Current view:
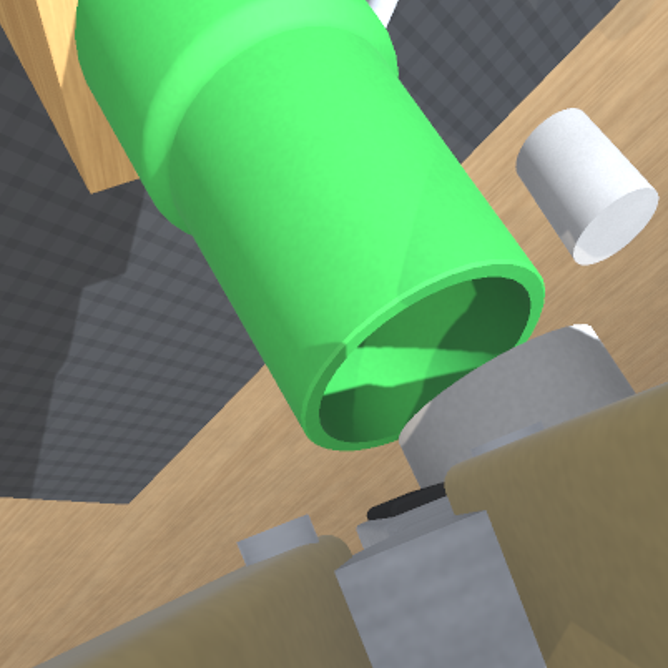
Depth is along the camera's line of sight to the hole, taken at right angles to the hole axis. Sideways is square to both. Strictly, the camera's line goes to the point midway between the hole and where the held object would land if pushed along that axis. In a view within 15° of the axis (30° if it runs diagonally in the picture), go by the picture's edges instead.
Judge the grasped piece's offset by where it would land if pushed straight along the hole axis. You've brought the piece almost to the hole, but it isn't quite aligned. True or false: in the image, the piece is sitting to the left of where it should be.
False
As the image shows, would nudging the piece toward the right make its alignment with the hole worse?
Yes
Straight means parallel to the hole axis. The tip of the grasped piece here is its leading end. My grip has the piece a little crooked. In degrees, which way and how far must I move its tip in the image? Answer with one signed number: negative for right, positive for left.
4°
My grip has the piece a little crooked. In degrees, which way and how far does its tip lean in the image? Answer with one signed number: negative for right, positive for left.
-4°
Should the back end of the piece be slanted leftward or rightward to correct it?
It should be slanted rightward.
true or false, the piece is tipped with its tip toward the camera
true
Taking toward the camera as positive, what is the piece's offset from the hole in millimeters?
-4 mm
